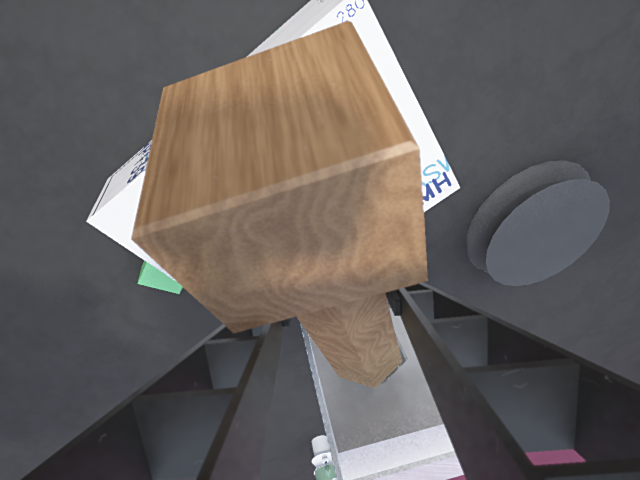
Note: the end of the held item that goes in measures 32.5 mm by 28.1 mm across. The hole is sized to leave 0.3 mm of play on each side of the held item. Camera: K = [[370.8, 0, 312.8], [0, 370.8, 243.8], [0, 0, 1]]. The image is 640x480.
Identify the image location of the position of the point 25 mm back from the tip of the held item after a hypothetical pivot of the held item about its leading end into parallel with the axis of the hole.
[364, 316]
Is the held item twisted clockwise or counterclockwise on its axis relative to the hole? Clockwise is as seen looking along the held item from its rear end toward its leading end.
Clockwise
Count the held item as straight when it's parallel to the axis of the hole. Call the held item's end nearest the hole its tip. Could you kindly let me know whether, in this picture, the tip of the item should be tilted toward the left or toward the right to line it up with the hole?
The tip should be tilted toward the left.
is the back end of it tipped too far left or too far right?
left
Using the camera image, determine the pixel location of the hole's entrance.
[370, 351]
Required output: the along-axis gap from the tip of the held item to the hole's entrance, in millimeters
11
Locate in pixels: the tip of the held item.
[366, 352]
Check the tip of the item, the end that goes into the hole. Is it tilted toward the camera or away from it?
Away from it
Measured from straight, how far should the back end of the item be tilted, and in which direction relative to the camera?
15°, away from the camera
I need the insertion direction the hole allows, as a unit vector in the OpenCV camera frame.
[0.12, 0.78, 0.62]
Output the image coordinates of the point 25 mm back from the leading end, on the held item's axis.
[356, 330]
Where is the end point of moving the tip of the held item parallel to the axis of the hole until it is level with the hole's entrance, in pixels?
[367, 367]
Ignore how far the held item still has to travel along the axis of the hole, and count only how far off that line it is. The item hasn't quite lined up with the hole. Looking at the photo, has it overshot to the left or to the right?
It has overshot to the left.
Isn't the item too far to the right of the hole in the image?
No
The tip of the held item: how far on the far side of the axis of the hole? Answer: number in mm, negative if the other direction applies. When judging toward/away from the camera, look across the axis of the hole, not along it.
-9
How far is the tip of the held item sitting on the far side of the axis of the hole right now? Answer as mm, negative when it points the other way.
-9
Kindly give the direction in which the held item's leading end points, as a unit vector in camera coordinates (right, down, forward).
[0.27, 0.58, 0.77]
